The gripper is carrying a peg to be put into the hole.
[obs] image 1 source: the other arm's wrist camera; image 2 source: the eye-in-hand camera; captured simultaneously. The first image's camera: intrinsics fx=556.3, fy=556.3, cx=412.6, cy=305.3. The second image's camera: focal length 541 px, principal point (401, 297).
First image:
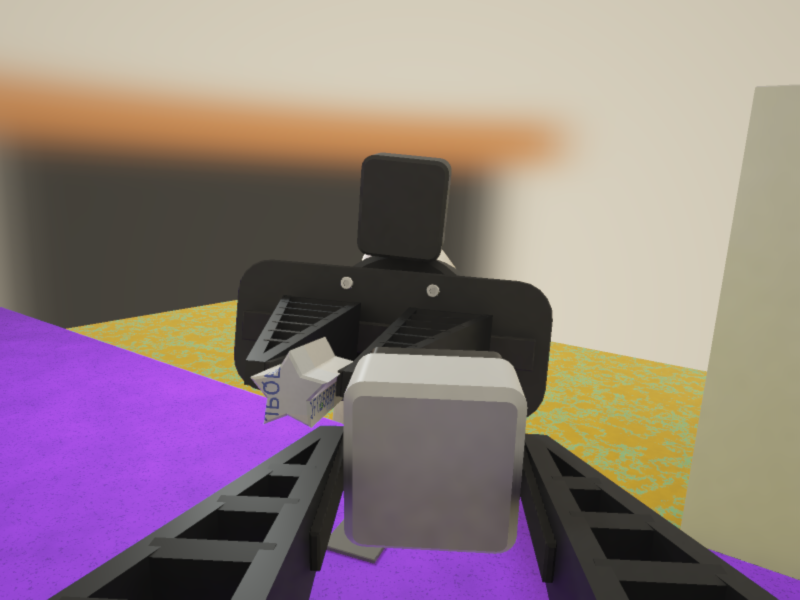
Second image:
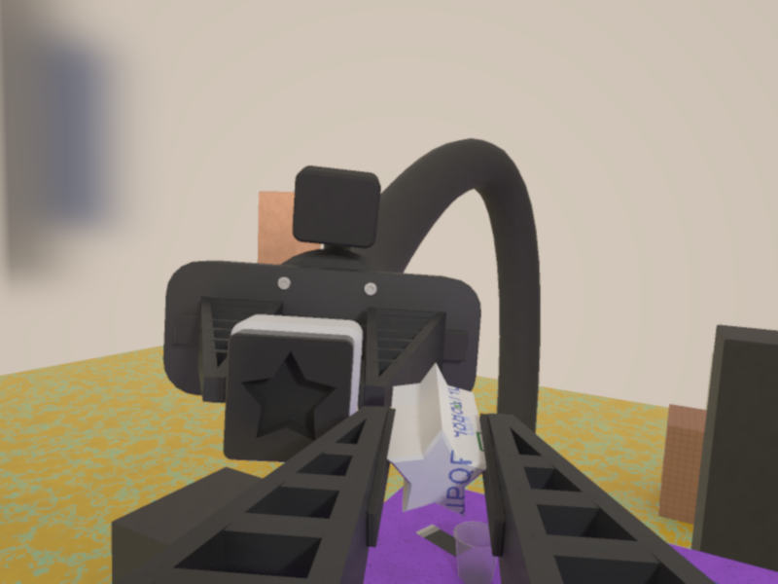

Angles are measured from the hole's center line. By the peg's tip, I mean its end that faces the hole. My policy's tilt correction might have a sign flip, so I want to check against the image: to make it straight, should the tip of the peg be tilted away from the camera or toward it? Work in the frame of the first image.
The tip should be tilted away from the camera.

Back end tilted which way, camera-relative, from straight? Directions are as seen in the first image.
Away from the camera.

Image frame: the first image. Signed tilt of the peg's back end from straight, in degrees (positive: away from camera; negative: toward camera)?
+9°

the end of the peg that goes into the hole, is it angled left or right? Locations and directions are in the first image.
left

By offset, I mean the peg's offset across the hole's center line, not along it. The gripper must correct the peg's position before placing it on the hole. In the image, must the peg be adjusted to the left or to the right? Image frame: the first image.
To the right

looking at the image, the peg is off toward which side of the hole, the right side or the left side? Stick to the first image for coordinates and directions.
the left side
